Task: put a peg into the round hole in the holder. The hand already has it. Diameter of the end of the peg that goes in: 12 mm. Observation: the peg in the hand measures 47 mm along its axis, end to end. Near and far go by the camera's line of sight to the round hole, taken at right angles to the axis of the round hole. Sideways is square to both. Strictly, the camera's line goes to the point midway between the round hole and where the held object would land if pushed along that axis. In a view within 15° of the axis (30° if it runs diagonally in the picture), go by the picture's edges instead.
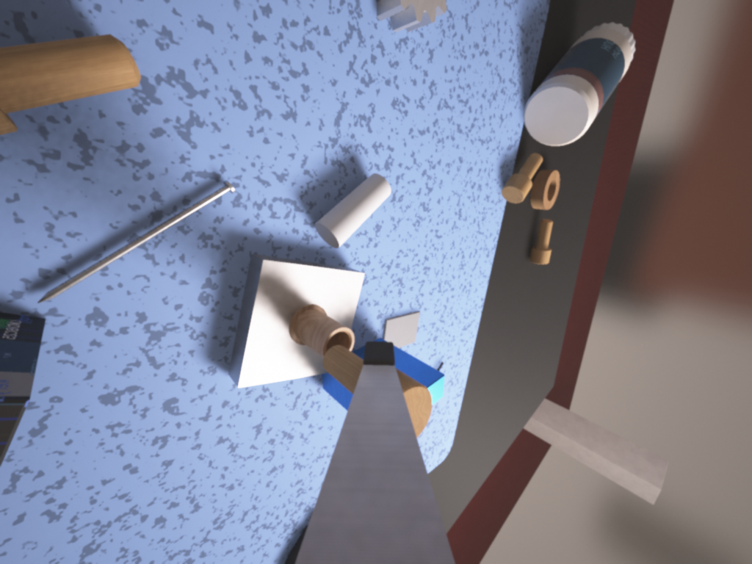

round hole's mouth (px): [339, 345]
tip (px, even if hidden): [333, 357]
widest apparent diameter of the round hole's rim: 29 px
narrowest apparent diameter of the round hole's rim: 20 px
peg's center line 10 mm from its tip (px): [346, 367]
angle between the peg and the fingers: 37°
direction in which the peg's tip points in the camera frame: [-0.59, -0.18, 0.79]
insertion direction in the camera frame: [-0.67, -0.26, 0.69]
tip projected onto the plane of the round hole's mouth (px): [331, 355]
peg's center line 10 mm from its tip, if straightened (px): [348, 368]

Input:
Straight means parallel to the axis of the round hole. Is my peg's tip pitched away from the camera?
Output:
Yes.

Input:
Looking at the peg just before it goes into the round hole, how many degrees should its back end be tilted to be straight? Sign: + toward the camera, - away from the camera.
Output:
-9°

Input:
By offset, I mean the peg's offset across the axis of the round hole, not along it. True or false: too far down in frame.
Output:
True
